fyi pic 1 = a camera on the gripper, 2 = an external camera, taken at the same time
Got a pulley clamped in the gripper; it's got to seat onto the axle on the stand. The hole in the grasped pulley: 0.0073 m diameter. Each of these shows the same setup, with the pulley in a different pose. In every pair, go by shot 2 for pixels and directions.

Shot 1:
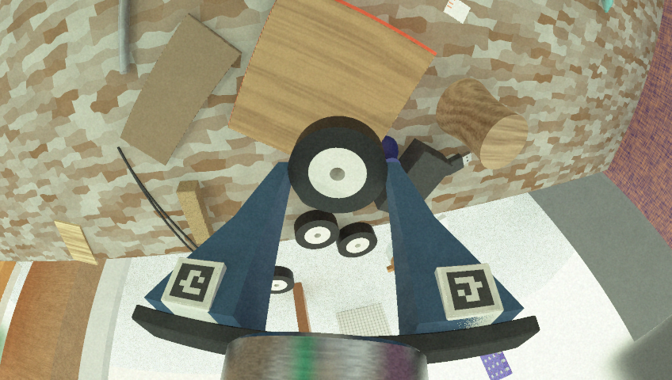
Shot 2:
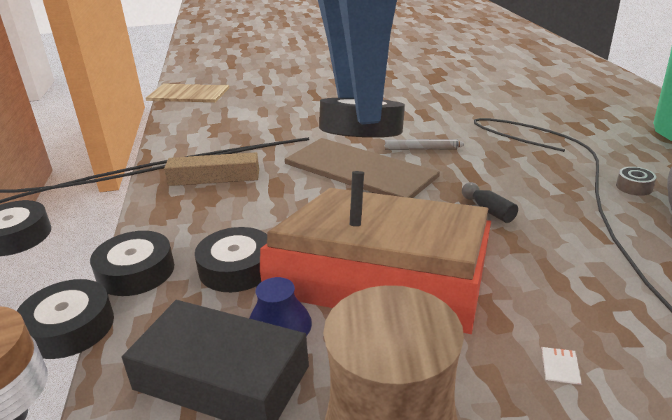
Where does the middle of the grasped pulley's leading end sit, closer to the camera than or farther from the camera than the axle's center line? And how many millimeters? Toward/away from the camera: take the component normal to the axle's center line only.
0.0 mm
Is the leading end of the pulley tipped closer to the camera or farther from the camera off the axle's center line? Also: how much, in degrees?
0°
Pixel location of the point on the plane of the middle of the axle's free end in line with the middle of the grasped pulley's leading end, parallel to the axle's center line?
(358, 172)
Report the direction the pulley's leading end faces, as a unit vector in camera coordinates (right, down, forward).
[-0.05, 0.96, 0.29]

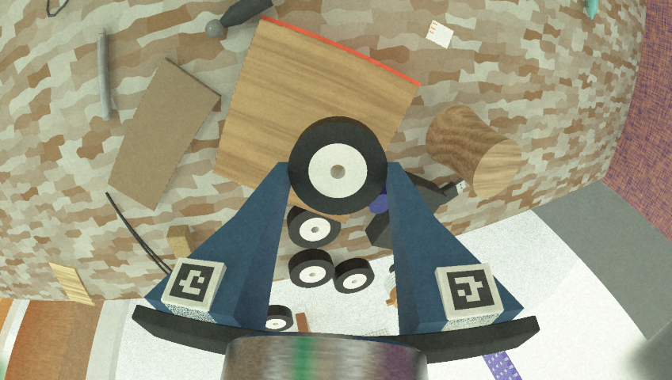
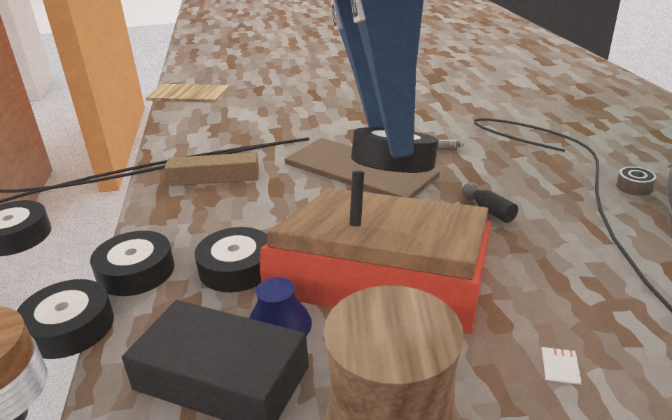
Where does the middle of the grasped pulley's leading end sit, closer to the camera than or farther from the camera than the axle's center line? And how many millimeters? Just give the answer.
4.2 mm closer
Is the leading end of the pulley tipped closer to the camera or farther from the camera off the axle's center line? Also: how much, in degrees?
0°
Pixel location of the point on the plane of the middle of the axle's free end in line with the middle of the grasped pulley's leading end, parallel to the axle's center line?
(391, 175)
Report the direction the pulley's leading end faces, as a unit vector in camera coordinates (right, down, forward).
[-0.10, 0.95, 0.29]
